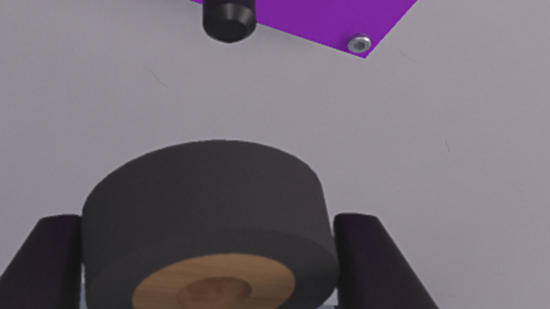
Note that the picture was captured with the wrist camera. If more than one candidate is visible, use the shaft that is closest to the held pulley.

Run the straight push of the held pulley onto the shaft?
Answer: No. Tilt the held pulley's back end 6 degrees to the left, pivoting on its leading end. Shift the held pulley 4.6 mm to the right and 10.8 mm toward the viewer. Then push it straight on.

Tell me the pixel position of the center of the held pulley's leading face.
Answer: (202, 209)

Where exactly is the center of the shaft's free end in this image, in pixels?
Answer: (229, 31)

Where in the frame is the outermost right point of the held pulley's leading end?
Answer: (321, 196)

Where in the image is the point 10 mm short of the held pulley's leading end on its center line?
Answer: (210, 267)

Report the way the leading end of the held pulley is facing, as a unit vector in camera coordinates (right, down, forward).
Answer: [-0.13, -0.86, 0.49]

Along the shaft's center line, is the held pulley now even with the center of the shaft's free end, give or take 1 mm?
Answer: No

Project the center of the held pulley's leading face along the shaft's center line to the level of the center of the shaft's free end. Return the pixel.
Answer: (201, 77)
